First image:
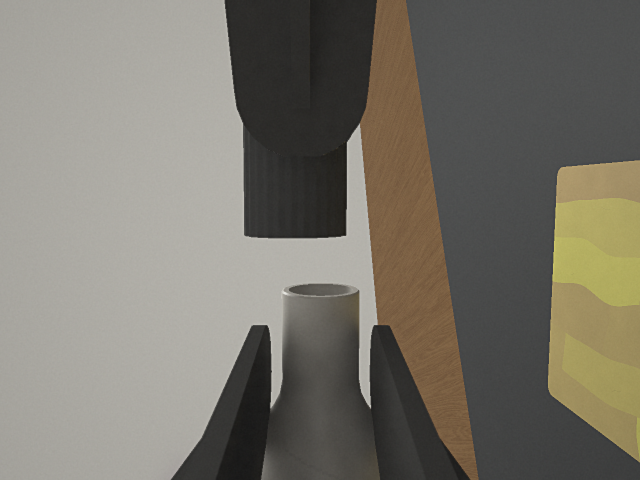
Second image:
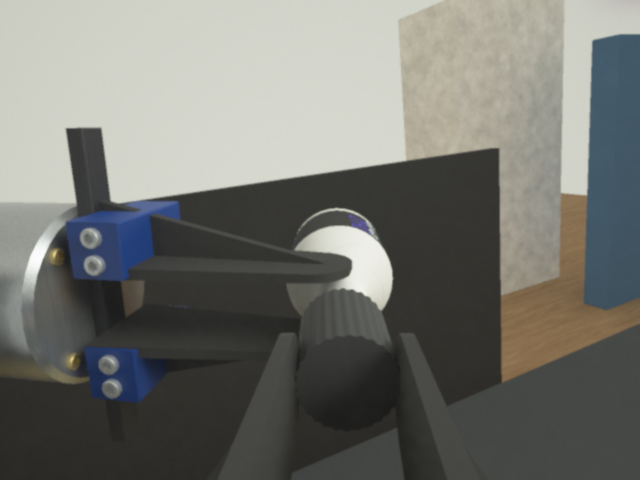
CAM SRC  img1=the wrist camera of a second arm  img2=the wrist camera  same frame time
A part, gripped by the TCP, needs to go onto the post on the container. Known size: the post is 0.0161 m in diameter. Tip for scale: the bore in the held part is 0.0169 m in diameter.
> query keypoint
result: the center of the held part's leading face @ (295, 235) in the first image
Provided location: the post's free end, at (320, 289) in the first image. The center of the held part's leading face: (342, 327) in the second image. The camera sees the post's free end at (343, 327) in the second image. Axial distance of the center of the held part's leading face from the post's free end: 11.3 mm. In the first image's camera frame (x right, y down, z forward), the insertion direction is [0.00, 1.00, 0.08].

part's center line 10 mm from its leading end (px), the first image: (295, 185)
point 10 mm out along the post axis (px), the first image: (320, 241)
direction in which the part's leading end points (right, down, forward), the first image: [0.00, 1.00, 0.07]
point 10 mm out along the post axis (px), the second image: (344, 344)
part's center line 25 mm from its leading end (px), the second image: (348, 382)
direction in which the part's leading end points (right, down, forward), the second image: [0.00, -0.24, 0.97]
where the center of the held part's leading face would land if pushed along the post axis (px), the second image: (341, 310)
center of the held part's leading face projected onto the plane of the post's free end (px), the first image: (295, 289)

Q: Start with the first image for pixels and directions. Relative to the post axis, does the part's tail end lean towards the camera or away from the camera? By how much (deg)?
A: away, 1°
